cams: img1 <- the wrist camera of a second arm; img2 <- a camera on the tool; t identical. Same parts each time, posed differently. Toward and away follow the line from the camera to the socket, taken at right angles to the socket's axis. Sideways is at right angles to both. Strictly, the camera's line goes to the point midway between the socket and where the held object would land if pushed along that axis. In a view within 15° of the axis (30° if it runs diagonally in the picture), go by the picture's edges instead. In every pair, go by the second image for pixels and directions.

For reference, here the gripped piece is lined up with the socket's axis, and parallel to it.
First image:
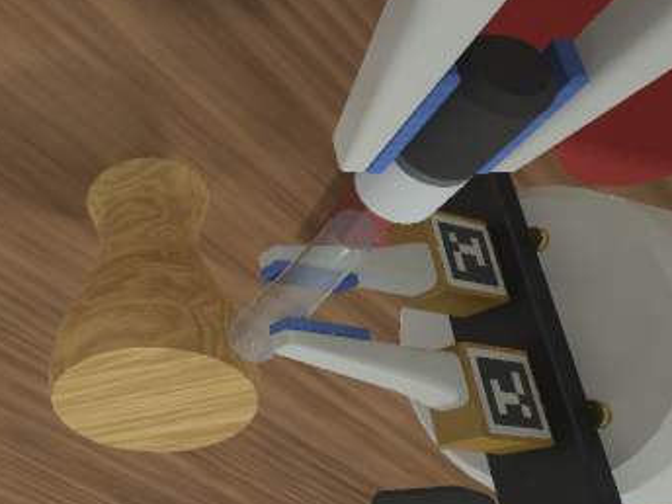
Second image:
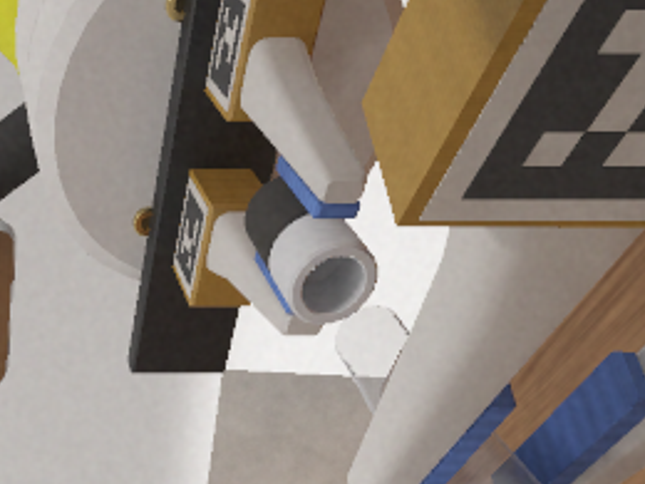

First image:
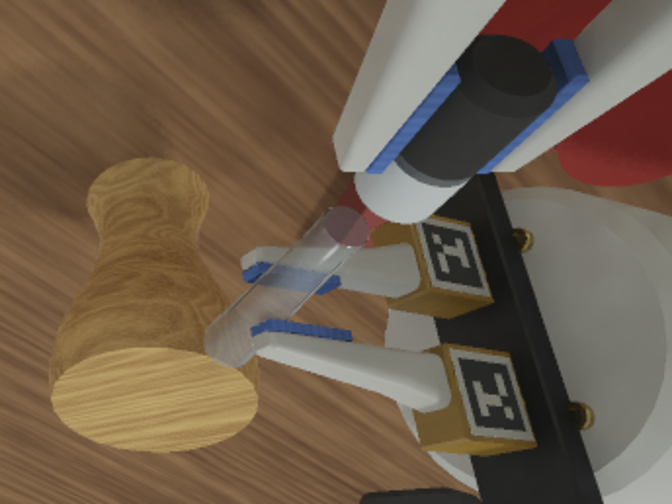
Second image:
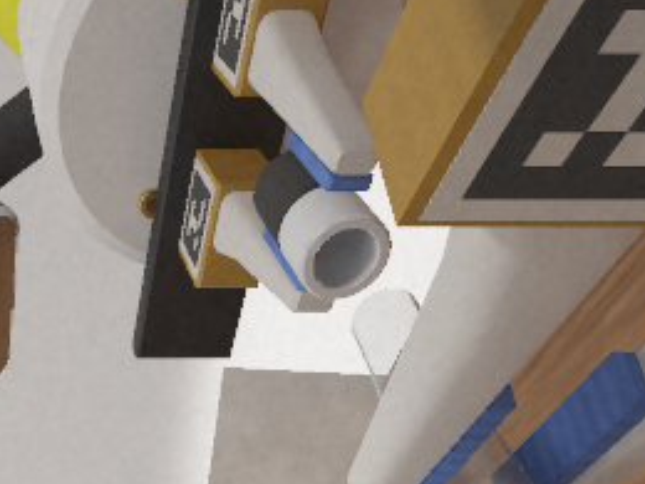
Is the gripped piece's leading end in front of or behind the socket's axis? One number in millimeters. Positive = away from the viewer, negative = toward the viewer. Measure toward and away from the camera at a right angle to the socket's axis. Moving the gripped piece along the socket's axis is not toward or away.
1
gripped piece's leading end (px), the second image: x=383, y=315

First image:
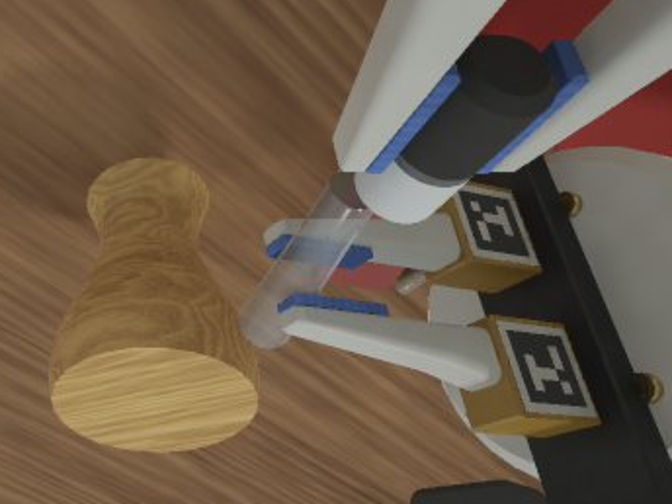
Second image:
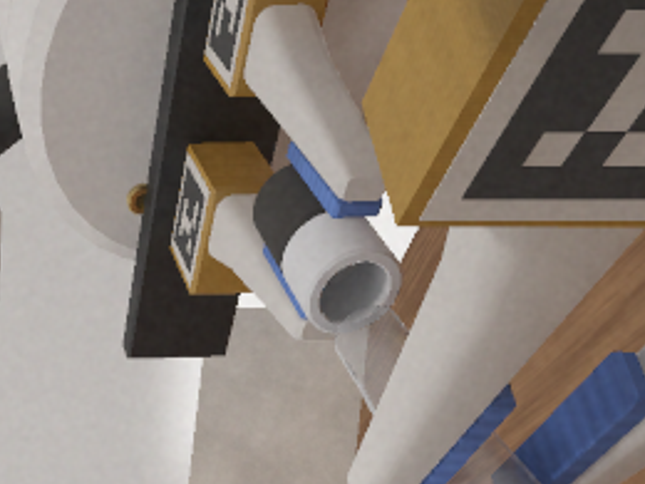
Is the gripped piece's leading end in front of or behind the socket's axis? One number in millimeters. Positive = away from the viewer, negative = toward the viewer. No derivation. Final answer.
3
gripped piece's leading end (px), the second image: x=365, y=333

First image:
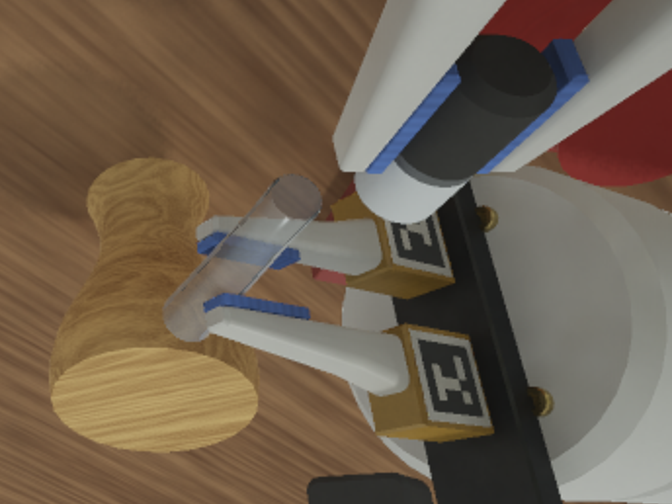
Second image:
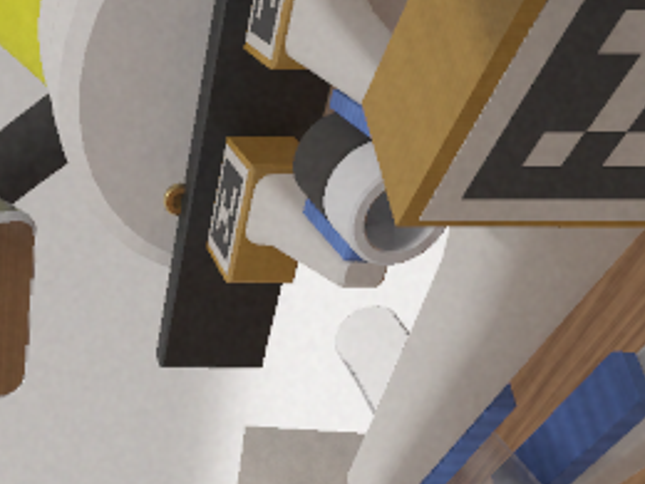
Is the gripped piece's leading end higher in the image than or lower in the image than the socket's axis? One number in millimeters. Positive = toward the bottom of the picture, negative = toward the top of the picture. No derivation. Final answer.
12
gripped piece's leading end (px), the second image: x=365, y=333

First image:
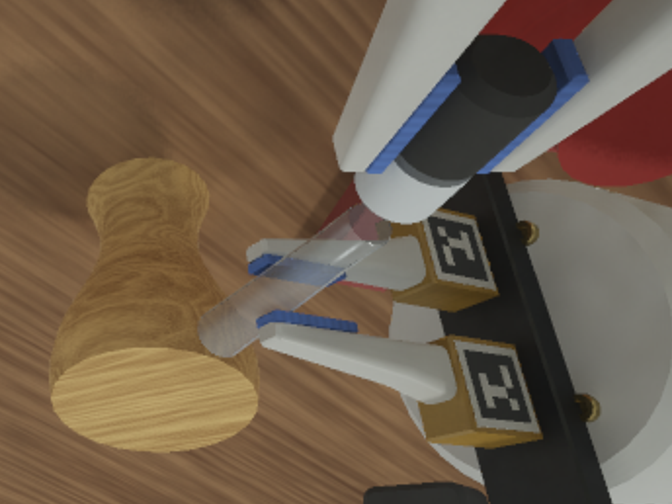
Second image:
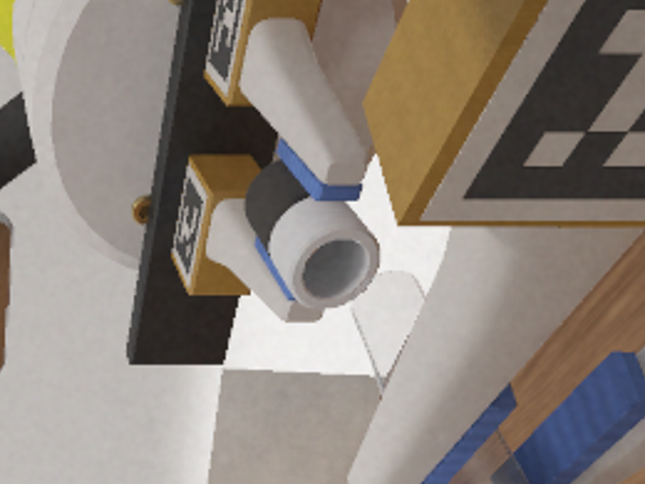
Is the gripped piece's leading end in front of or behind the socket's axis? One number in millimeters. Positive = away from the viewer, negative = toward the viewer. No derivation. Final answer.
-1
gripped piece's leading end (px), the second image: x=383, y=296
